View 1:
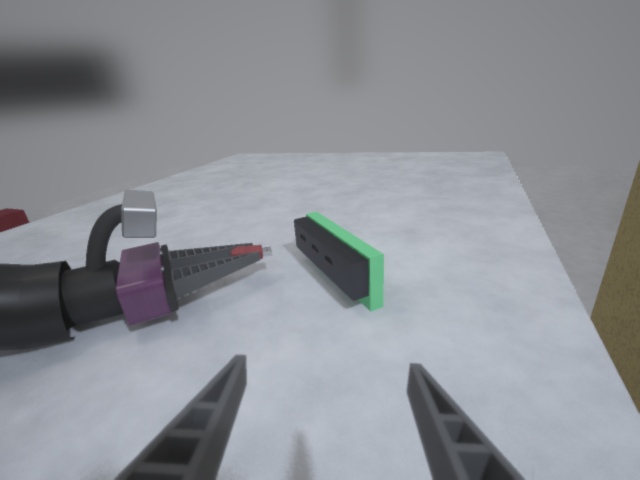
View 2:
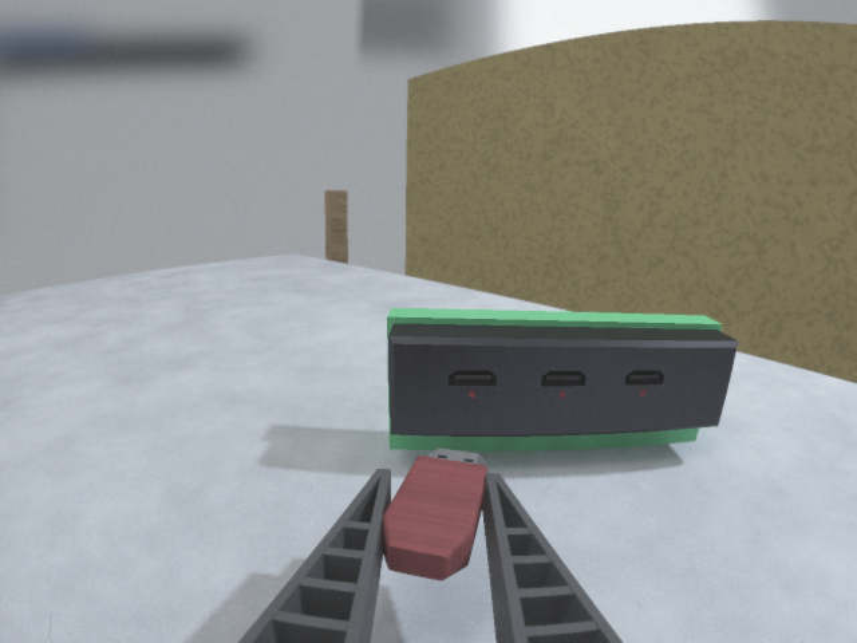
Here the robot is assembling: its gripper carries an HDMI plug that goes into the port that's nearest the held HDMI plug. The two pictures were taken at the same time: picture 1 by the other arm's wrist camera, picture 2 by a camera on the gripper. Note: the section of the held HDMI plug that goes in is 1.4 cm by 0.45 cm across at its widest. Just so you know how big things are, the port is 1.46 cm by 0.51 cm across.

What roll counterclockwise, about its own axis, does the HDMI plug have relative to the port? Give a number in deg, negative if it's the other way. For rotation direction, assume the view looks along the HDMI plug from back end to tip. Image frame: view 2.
-1

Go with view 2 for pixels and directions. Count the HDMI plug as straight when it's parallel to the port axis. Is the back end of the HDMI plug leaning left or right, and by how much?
Left, 11°

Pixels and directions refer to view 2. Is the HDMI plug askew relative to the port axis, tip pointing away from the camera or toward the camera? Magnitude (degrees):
away, 6 degrees

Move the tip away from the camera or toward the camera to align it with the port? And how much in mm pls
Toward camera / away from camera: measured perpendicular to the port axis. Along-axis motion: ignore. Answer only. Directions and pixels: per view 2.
toward, 6.5 mm

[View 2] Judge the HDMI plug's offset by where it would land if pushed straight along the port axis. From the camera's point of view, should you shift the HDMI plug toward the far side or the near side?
The near side
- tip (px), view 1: (271, 250)
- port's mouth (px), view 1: (303, 237)
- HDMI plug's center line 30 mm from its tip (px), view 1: (240, 253)
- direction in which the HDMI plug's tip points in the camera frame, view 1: [0.97, -0.09, 0.21]
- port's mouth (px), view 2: (472, 378)
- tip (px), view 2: (458, 458)
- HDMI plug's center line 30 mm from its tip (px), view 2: (428, 533)
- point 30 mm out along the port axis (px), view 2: (481, 426)
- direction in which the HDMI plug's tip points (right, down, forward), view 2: [0.23, -0.18, 0.96]
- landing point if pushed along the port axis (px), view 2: (454, 400)
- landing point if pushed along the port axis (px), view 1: (301, 242)

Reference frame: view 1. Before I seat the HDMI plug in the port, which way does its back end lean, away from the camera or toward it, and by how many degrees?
Away from the camera, by 9 degrees.

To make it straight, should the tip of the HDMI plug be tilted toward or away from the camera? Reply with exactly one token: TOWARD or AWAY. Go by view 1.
AWAY
